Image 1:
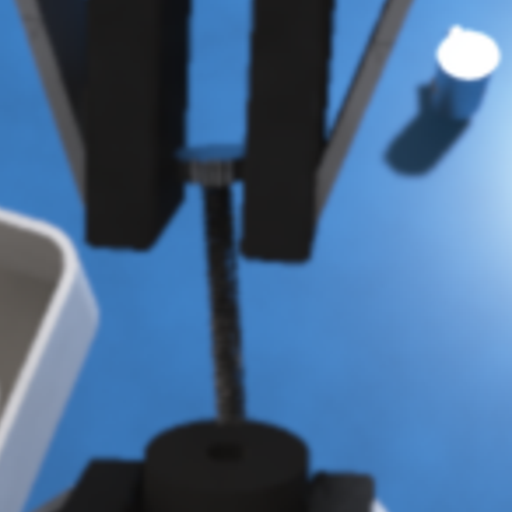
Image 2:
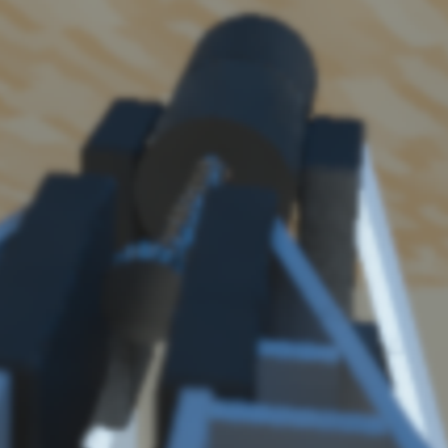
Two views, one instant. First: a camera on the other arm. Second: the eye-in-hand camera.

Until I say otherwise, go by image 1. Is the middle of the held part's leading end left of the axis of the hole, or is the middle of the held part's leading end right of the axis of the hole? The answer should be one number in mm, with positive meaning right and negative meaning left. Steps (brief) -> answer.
Tip at [231, 419], hole at [227, 452]
Gap along the axis ≈ 1.9 mm
Pushed straight in, it lands at [231, 438]
Its miss has a component of 3.7 px right
Scale that way ≈ 11.09 px/mm
Offset = 3.7 / 11.09 = 0.3 mm
Answer: 0.3

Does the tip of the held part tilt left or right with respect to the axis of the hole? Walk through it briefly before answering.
Tip at [231, 419]
20 mm back along its center line: [218, 206]
If it were straight, that would be at [234, 206]
The difference has a component of 16.1 px left
At about 11.62 px/mm, that's 16.1 / 11.62 = 1.4 mm
Its tail end leans asin(1.4 / 20) = 4° that way, so its tip points right
Answer: right

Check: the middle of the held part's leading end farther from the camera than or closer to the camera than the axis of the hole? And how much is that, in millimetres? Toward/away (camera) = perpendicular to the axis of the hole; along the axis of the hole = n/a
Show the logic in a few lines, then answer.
Image 1: tip at [231, 419], hole at [227, 452]
Image 2: tip at [212, 172], hole at [214, 194]
Let g be the gap along the axis, d the offset away from image 1's camera, and s the offset to the right in image 1
s ≈ 0.3 mm
In image 1 it looks 3.0 mm out along the axis: 0.9 g + 0.44 d = 3.0
In image 2 it looks -1.8 mm out along the axis: 0.42 g - 0.85 d - 0.33 s = -1.8
Solving: g = 1.9 mm, d = 2.9 mm
Answer: 2.9 mm farther
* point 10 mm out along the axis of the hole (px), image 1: [228, 347]
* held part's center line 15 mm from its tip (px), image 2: [175, 244]
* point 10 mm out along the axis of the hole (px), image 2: [198, 242]
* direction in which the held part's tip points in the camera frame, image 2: [0.20, -0.22, 0.95]
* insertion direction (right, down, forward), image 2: [0.13, -0.23, 0.97]
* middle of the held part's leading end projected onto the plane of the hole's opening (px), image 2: [215, 164]

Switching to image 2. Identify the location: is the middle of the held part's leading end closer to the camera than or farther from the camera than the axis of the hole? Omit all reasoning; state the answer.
closer

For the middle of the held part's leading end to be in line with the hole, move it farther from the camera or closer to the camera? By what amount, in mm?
2.8 mm farther
